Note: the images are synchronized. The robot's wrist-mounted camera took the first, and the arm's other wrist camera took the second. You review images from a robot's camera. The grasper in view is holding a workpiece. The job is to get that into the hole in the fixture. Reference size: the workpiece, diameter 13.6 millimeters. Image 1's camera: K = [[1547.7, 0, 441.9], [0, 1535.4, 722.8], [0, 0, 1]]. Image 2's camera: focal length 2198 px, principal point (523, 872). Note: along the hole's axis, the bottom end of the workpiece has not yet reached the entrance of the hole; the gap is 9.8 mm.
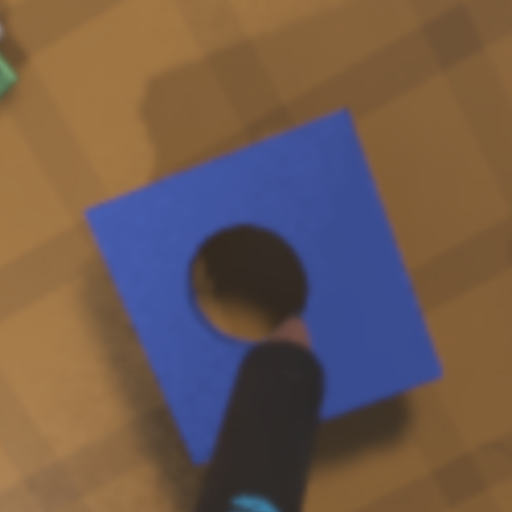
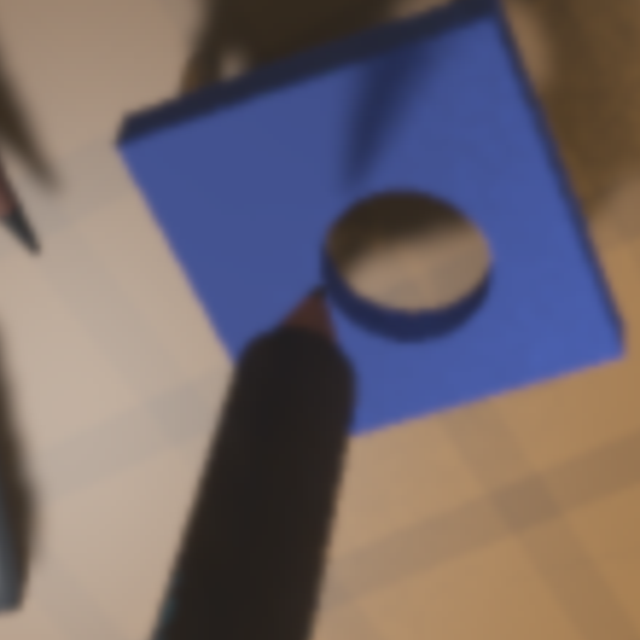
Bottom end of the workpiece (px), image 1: (298, 314)
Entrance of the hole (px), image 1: (247, 287)
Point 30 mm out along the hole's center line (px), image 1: (224, 318)
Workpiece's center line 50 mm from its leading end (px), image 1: (265, 444)
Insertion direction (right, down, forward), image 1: [0.00, -0.42, 0.91]
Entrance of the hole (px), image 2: (406, 268)
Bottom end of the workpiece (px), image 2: (318, 290)
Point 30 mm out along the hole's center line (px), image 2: (388, 413)
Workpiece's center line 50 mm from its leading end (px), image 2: (272, 477)
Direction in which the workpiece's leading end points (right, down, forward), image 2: [0.02, -0.58, 0.81]
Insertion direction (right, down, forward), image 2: [0.03, -0.73, 0.68]
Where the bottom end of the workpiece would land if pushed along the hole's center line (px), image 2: (326, 246)
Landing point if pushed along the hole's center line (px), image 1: (303, 304)
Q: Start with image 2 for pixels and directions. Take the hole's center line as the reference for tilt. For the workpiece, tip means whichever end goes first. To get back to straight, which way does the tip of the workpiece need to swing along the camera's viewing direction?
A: Toward the camera
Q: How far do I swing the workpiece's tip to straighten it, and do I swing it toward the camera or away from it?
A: 11°, toward the camera
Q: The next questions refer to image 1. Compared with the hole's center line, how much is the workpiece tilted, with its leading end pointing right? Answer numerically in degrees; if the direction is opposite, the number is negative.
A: 1
